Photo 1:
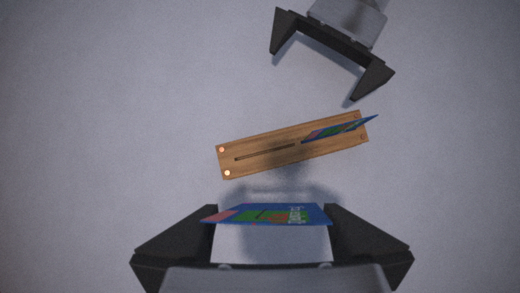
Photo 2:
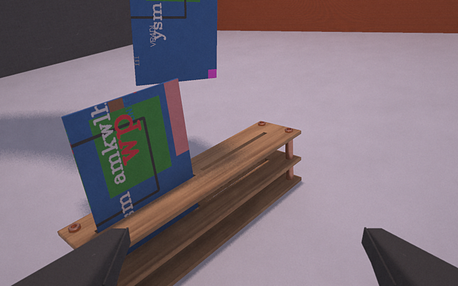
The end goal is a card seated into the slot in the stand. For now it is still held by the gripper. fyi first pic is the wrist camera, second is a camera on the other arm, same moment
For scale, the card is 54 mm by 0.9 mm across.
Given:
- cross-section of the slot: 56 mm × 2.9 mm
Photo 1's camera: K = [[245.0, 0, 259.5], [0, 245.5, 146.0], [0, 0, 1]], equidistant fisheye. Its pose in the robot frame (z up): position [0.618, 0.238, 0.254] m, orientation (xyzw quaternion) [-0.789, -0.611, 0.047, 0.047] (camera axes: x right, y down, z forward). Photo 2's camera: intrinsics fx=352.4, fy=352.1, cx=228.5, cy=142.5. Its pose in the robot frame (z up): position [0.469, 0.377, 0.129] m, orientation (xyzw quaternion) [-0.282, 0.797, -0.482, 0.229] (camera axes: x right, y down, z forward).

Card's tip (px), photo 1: [279, 203]
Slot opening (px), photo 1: [264, 152]
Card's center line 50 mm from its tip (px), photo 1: [272, 212]
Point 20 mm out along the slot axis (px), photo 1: [264, 149]
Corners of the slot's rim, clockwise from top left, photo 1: [234, 158], [294, 142], [295, 145], [234, 161]
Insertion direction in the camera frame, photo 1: [0.02, 0.13, 0.99]
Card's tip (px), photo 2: [178, 81]
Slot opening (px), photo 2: [236, 149]
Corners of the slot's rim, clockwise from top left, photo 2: [199, 169], [263, 132], [267, 133], [203, 170]
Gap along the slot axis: 35.3 mm
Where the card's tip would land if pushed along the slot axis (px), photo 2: [187, 133]
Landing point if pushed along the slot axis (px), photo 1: [277, 199]
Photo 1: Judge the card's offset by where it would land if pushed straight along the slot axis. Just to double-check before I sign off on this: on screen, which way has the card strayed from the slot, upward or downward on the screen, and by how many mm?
Downward, 42.3 mm
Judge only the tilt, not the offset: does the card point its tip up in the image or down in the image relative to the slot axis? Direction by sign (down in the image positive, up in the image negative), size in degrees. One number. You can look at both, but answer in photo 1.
0
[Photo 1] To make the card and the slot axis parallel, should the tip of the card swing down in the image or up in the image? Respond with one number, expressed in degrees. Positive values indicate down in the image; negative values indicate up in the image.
0
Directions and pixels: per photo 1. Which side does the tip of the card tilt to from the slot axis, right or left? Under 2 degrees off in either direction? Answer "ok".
Right
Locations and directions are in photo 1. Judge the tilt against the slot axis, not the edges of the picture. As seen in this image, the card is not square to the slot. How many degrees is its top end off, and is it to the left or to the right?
8 degrees, to the left
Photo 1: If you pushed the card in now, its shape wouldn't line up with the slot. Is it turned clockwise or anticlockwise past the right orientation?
It's turned clockwise past it.
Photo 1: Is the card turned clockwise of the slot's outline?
Yes.
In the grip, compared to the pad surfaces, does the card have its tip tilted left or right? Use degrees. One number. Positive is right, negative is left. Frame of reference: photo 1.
8
